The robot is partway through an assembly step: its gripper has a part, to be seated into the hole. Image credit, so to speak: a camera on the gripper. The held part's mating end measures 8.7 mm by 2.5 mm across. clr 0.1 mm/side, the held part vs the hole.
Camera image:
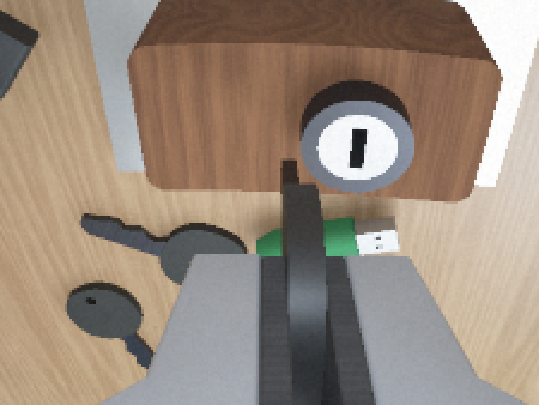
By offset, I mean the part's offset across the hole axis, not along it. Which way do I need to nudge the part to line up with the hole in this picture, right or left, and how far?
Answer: Right, 12.6 mm

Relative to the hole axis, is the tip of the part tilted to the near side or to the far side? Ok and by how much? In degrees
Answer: far side, 16°

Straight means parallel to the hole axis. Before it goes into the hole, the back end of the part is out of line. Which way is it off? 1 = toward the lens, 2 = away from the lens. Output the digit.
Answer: 1

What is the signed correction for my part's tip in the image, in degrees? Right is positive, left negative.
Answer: 4°

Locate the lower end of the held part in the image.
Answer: (287, 177)

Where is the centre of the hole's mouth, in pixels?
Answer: (357, 148)

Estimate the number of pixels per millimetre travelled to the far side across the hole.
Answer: 4.4

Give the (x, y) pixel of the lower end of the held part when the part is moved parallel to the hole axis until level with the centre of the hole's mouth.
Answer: (289, 148)

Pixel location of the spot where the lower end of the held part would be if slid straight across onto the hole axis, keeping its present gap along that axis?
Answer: (360, 177)

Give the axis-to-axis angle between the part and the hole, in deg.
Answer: 16°
